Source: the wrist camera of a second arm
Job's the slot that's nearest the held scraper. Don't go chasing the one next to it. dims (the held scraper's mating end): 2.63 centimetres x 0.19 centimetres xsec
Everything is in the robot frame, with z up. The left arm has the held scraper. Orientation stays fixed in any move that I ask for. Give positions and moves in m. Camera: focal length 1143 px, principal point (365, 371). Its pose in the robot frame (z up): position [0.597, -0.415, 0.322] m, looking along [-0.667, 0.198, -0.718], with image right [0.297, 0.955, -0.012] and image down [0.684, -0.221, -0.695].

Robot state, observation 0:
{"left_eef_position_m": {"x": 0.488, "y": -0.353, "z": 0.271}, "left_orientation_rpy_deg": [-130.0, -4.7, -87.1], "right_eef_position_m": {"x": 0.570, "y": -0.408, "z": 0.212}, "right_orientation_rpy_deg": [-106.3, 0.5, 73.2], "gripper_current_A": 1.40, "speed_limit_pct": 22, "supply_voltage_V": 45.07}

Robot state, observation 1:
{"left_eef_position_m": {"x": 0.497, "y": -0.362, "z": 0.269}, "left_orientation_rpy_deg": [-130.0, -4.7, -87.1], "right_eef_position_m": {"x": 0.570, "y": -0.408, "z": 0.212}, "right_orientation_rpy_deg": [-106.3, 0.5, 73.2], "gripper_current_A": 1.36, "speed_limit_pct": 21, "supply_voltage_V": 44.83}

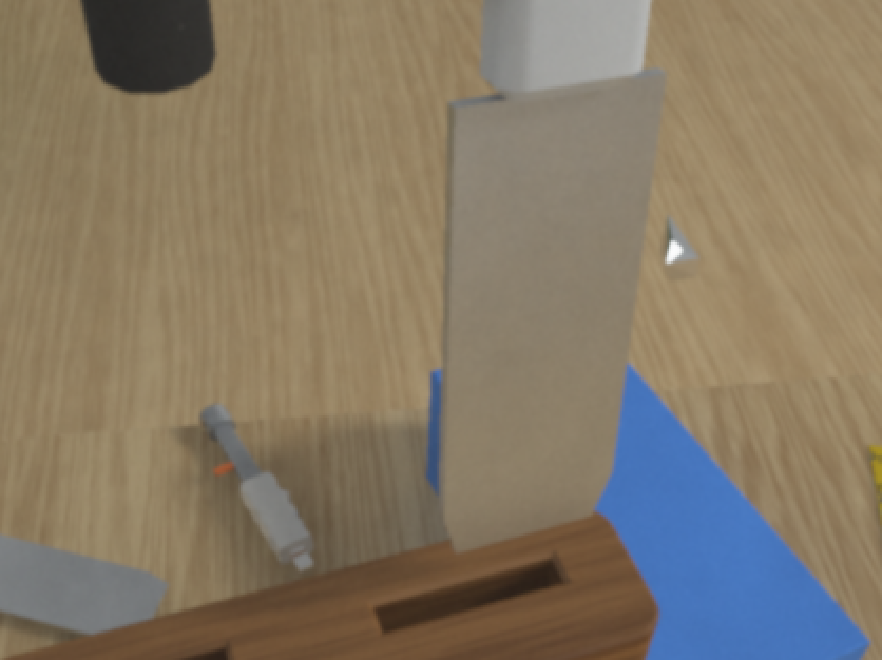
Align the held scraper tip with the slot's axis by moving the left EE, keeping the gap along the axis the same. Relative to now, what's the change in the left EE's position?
{"x": 0.000, "y": -0.007, "z": 0.000}
